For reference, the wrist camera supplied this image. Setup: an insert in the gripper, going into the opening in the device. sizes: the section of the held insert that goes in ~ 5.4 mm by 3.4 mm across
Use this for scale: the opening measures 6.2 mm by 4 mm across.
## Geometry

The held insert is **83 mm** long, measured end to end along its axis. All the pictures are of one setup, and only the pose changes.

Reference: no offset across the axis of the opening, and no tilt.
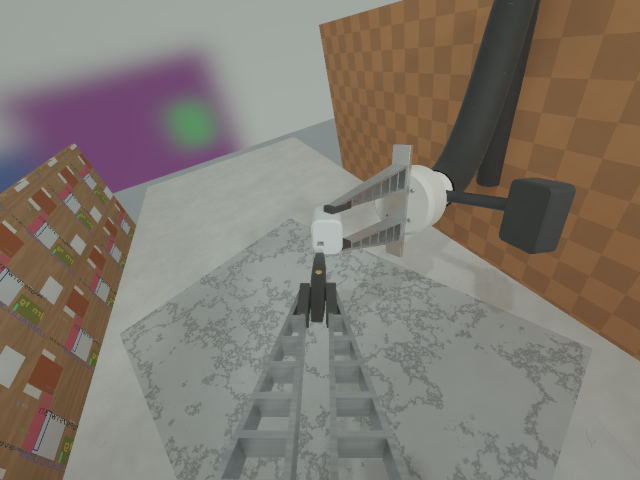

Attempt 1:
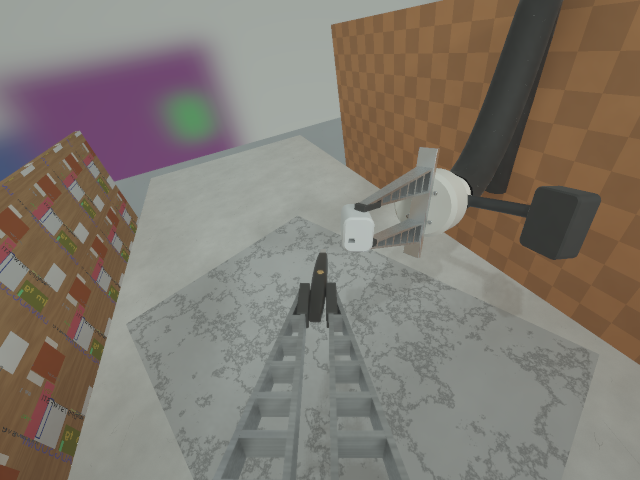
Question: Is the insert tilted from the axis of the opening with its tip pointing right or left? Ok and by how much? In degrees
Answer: Right, 3°
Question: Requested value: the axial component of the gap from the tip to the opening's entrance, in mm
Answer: 17.1 mm

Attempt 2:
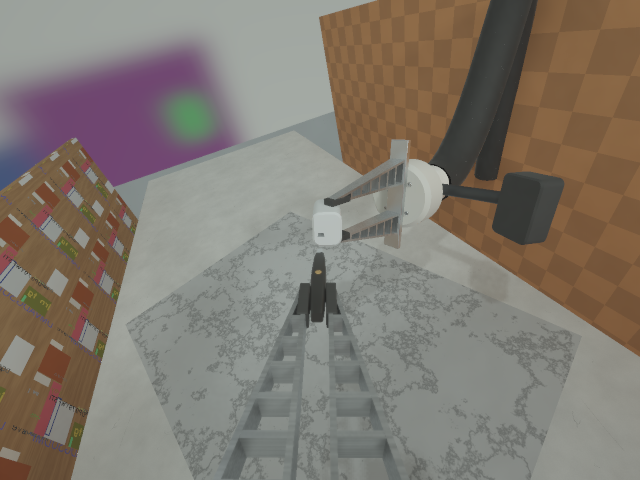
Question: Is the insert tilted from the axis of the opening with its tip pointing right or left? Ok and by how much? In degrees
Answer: 0°
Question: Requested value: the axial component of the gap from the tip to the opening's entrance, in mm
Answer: 25.1 mm

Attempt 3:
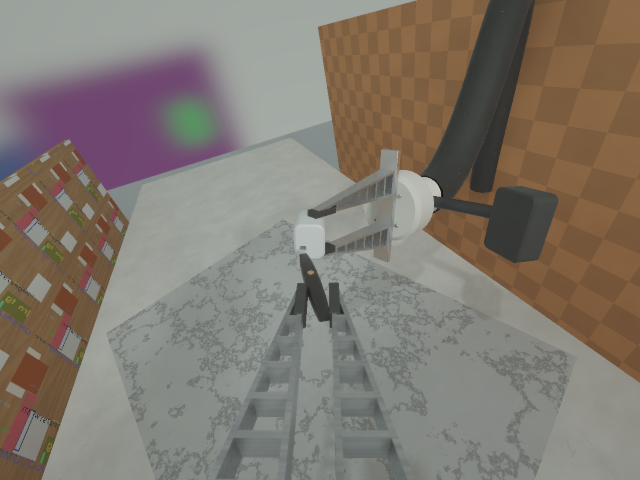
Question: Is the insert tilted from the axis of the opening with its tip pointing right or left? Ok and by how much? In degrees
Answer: Left, 13°
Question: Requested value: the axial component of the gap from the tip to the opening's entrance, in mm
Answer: 9.7 mm

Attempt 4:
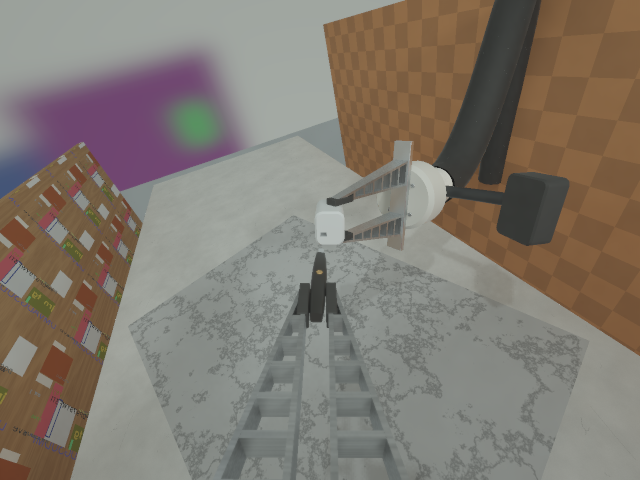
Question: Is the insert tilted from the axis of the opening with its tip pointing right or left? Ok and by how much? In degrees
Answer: 0°
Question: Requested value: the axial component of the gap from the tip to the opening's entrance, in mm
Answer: 24.6 mm

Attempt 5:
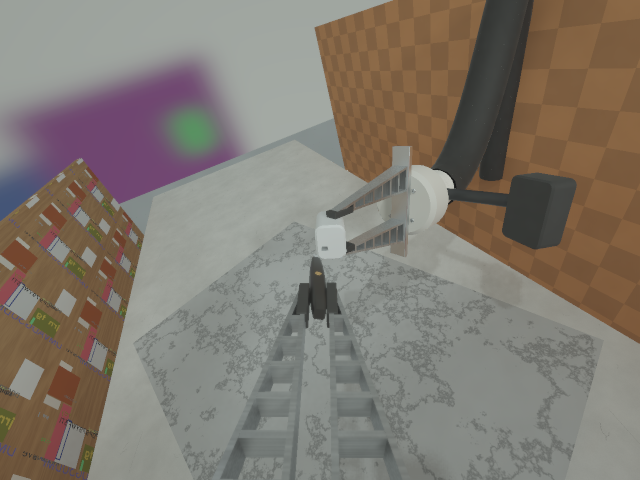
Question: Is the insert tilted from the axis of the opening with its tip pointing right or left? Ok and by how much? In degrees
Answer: Left, 3°
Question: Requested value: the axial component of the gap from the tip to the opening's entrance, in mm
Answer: 14.4 mm

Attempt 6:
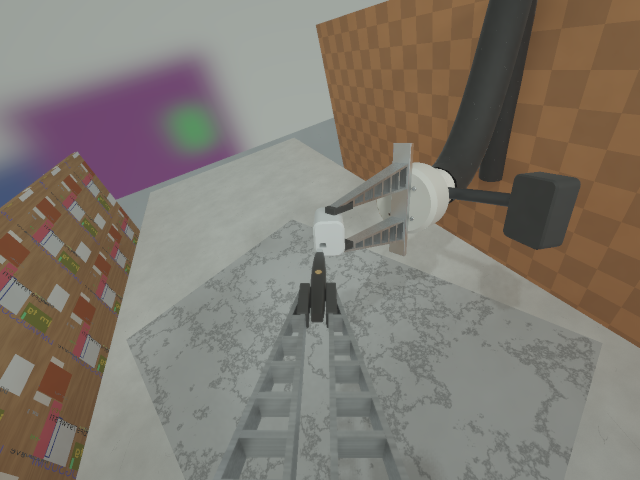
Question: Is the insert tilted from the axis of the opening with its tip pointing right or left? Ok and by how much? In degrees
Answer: 0°
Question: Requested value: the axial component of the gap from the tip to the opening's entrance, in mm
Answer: 10.0 mm

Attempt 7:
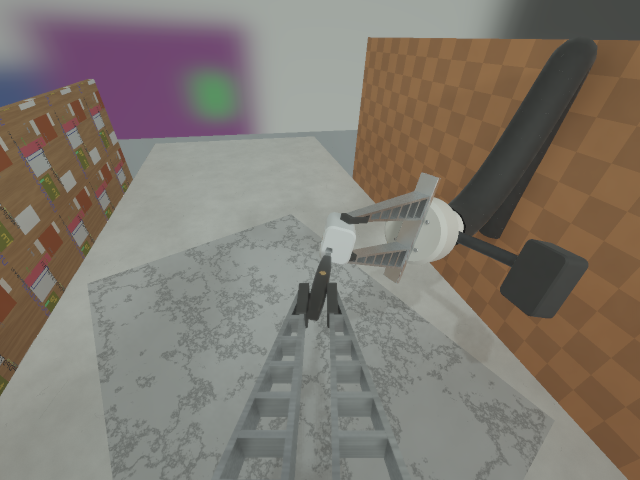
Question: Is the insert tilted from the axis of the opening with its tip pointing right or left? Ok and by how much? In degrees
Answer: Right, 2°
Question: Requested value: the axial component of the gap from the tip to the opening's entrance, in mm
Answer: 3.1 mm
